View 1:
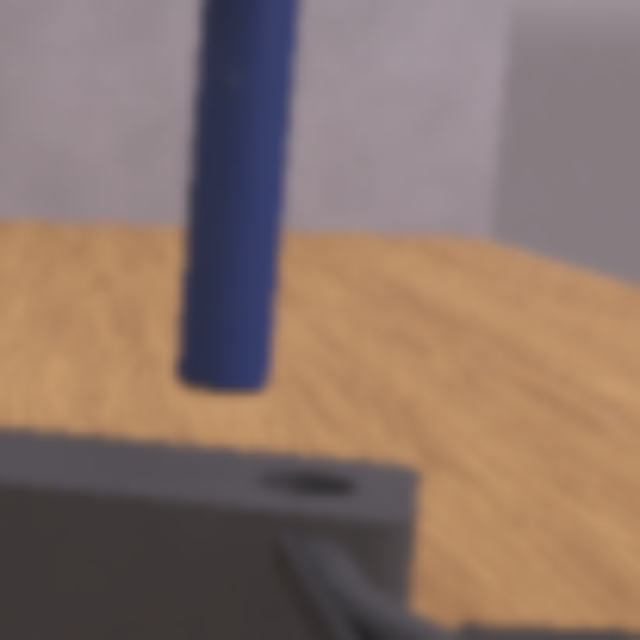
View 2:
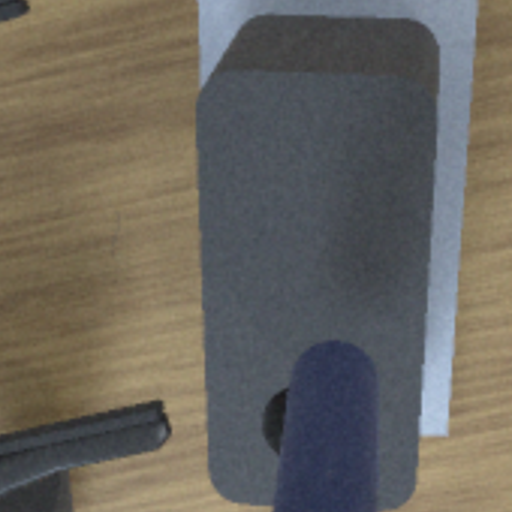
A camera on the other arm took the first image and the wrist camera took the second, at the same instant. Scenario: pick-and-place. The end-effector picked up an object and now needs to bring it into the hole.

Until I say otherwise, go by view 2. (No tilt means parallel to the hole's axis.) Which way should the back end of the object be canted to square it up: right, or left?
It should be canted left.
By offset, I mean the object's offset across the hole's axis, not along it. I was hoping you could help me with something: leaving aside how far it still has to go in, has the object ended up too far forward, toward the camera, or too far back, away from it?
forward
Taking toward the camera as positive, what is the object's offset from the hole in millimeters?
12.0 mm
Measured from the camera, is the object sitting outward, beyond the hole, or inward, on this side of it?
Inward
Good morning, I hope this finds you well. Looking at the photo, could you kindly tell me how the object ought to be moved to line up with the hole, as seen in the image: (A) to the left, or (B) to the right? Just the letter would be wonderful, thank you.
A
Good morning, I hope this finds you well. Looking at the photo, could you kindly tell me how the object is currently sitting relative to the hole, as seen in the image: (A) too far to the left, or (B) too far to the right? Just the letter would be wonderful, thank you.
B
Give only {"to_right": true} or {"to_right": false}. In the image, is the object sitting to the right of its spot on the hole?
{"to_right": true}
